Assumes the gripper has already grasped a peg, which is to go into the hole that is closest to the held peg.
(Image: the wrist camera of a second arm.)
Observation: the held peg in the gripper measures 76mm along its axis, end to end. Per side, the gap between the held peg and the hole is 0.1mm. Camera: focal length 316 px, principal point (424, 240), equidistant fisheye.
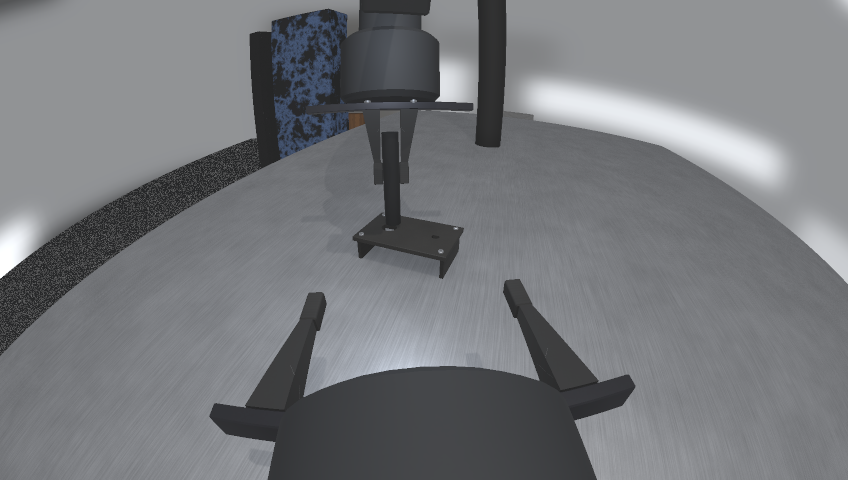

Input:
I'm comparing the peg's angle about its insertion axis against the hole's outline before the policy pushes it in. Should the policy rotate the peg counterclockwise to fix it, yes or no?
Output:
No.

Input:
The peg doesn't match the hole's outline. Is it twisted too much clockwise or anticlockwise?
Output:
anticlockwise

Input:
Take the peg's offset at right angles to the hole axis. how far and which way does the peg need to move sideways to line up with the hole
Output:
3.3 mm left

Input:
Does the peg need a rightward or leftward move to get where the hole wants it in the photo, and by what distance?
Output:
Leftward, 3.3 mm

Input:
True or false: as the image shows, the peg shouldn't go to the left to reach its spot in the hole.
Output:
False
